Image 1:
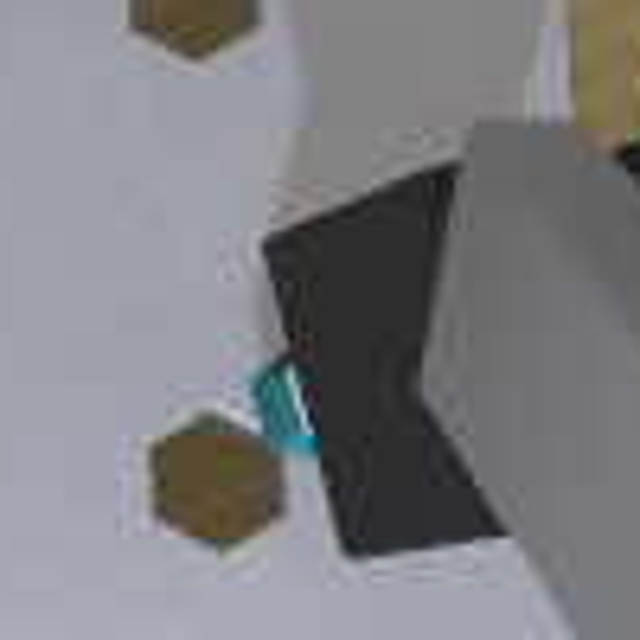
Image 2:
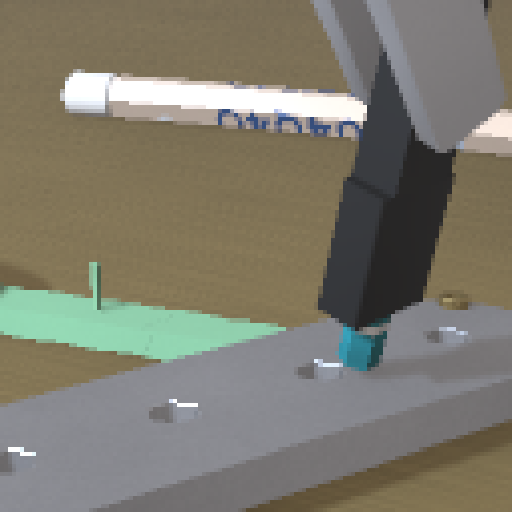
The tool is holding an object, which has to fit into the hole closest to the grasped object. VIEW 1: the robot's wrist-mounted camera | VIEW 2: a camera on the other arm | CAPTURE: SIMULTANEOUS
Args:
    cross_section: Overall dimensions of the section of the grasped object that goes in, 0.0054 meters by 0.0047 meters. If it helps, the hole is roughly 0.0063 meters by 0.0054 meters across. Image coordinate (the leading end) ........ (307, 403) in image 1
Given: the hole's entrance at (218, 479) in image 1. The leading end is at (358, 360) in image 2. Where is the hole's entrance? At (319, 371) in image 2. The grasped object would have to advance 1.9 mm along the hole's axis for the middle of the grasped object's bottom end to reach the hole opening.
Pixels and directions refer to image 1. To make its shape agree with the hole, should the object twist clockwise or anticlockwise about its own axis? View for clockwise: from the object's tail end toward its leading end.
Clockwise

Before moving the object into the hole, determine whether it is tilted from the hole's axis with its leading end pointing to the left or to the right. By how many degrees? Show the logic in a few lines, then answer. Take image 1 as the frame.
Leading end at (307, 403)
10 mm back along its center line: (393, 378)
If it were straight, that would be at (335, 382)
The difference has a component of 58.3 px to the right
At about 26.18 px/mm, that's 58.3 / 26.18 = 2.2 mm
Its tail end leans asin(2.2 / 10) = 13° that way, so its leading end points to the left
Final answer: Left, 13°

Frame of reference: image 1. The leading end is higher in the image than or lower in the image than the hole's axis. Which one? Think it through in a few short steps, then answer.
Leading end at (307, 403), hole at (218, 479)
Gap along the axis ≈ 1.9 mm
Pushed straight in, it lands at (302, 407)
Its miss has a component of 70.7 px toward the top of the picture
Scale that way ≈ 22.97 px/mm
Offset = 70.7 / 22.97 = 3.1 mm
Final answer: Higher

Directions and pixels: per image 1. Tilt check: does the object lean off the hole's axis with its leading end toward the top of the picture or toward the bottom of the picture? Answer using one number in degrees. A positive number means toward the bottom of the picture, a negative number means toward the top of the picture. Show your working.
Leading end at (307, 403)
10 mm back along its center line: (393, 378)
If it were straight, that would be at (335, 382)
The difference has a component of 3.5 px toward the top of the picture
At about 24.75 px/mm, that's 3.5 / 24.75 = 0.1 mm
Its tail end leans asin(0.1 / 10) = 1° that way, so its leading end points toward the bottom of the picture
Final answer: 1
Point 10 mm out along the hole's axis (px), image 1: (240, 463)
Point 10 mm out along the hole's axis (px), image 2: (321, 294)
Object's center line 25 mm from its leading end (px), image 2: (400, 177)
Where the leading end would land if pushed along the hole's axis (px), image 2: (357, 374)

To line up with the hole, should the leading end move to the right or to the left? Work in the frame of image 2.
Left

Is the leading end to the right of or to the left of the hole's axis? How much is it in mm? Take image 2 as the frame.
Right, 4.7 mm

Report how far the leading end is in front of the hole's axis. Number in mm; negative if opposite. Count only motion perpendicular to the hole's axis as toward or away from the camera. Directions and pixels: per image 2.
0.8

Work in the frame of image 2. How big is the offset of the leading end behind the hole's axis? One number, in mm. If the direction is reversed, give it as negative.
-0.8
